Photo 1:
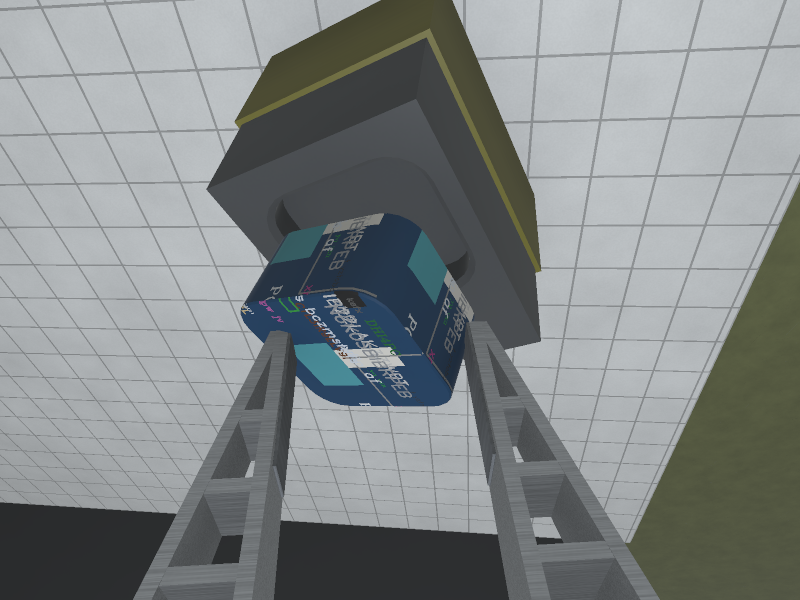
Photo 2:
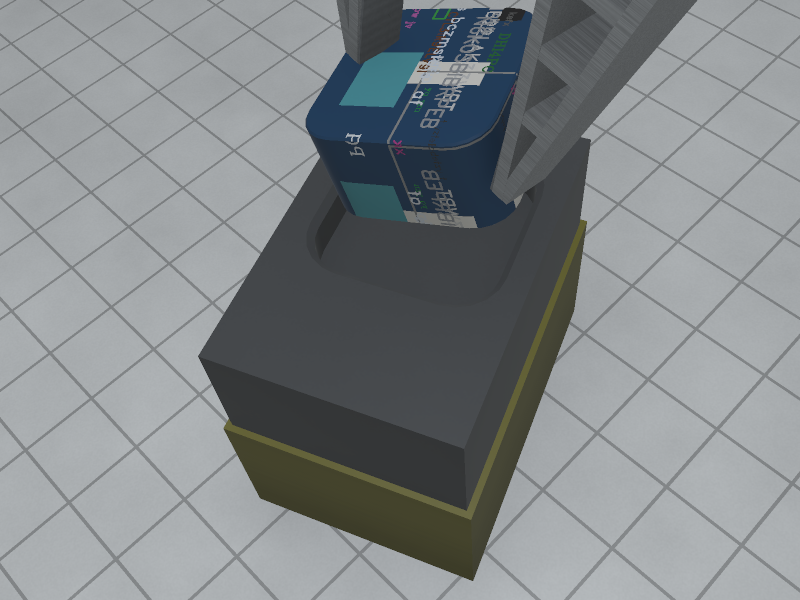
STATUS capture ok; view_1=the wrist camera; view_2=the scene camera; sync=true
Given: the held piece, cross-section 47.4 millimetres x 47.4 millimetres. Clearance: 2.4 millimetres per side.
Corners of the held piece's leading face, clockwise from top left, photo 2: (401, 91), (563, 96), (506, 231), (333, 214)
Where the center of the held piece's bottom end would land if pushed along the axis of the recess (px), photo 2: (451, 208)
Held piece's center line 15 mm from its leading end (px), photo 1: (360, 323)

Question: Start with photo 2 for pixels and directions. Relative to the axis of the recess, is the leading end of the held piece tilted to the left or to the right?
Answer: Right

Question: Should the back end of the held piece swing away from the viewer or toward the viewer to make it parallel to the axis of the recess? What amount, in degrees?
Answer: 6 degrees toward
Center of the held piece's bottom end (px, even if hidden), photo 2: (449, 154)
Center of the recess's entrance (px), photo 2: (426, 209)
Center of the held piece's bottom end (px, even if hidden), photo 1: (378, 282)
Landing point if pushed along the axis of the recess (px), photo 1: (387, 234)
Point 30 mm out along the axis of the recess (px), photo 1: (358, 315)
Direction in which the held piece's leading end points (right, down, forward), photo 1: [0.31, -0.75, 0.58]
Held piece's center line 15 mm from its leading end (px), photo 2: (433, 109)
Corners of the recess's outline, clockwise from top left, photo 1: (258, 210), (409, 151), (480, 279), (345, 317)
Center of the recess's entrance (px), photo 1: (372, 245)

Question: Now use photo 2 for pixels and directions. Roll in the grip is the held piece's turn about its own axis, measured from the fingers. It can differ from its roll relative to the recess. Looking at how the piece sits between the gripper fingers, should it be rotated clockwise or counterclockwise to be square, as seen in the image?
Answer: Clockwise
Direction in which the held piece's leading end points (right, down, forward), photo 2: [0.29, 0.61, 0.74]
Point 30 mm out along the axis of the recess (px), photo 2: (419, 130)

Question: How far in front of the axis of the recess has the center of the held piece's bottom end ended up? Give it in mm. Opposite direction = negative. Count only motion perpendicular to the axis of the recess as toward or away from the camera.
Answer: 1
